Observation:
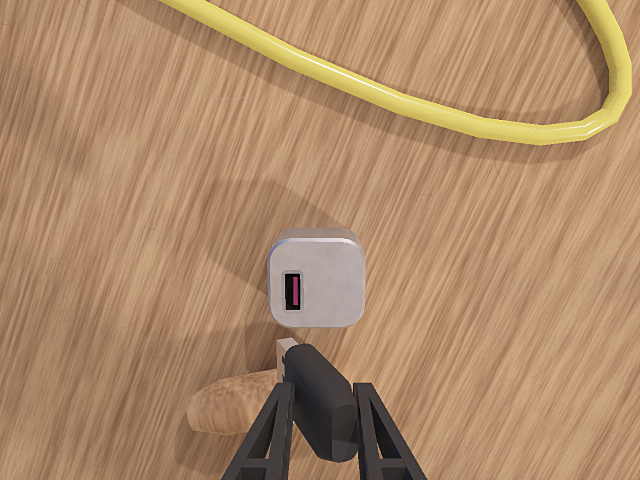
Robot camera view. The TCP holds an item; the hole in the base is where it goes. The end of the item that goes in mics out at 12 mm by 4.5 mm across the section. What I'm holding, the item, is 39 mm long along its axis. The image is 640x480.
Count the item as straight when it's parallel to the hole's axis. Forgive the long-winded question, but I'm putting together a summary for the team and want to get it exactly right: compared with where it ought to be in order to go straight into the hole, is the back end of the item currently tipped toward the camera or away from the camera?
Toward
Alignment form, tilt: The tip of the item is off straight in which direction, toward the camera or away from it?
The tip is off straight by 5° away from the camera.
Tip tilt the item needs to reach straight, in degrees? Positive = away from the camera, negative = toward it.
-5°
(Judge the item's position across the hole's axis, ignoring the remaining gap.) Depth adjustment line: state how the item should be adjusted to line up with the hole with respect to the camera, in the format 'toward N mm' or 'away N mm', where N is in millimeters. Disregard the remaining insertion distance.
toward 8 mm
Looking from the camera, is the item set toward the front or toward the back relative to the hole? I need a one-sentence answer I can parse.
It is set toward the back.
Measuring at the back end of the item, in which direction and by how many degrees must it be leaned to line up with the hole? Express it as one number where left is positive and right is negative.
+22°
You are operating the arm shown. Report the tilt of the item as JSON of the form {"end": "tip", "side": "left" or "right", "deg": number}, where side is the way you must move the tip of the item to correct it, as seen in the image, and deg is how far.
{"end": "tip", "side": "right", "deg": 22}
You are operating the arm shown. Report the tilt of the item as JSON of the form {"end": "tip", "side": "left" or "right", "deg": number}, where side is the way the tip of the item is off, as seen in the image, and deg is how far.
{"end": "tip", "side": "left", "deg": 22}
